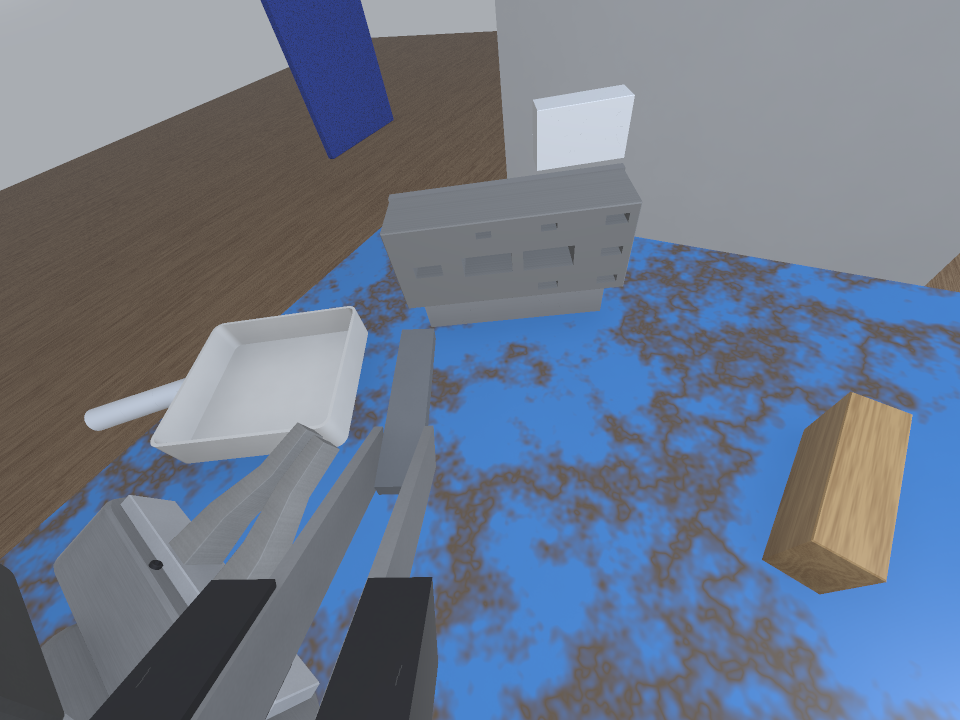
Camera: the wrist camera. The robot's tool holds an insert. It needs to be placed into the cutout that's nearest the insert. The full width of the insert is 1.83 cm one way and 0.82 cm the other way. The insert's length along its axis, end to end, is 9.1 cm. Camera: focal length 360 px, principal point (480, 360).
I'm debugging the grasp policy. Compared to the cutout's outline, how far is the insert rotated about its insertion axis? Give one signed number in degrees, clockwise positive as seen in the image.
6°

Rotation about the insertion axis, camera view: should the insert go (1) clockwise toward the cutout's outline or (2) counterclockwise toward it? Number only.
2

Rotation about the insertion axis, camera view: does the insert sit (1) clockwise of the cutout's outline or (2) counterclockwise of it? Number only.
1

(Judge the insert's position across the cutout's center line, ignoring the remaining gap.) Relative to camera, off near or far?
Far

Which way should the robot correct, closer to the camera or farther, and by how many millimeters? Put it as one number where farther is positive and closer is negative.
-5 mm

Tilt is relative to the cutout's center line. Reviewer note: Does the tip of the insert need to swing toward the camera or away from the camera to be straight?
The tip needs to swing 2° toward the camera.

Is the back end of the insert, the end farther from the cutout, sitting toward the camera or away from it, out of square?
Toward the camera

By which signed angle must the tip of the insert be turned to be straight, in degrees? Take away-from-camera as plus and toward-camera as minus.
-2°
